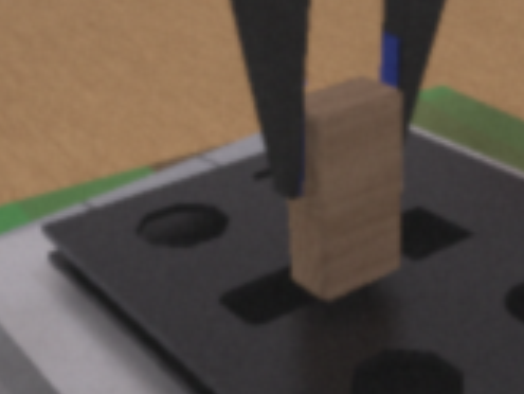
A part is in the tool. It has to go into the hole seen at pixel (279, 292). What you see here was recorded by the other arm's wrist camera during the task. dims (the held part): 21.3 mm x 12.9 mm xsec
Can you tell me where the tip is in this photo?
(346, 273)
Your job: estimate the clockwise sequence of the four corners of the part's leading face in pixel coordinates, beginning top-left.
(293, 279), (365, 247), (399, 267), (327, 302)
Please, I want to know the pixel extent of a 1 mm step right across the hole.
4.7
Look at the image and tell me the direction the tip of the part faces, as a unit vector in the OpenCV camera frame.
[0.04, 0.84, 0.53]
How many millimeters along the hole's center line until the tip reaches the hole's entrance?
3.4 mm
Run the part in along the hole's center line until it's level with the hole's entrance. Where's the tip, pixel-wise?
(347, 287)
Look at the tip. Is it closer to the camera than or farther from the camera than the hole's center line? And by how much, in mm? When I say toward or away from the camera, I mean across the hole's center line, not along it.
1.0 mm farther
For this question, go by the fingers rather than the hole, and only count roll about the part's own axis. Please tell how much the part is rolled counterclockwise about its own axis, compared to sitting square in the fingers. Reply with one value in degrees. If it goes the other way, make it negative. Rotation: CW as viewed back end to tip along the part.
0
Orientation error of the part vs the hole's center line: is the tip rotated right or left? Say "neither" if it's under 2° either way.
neither
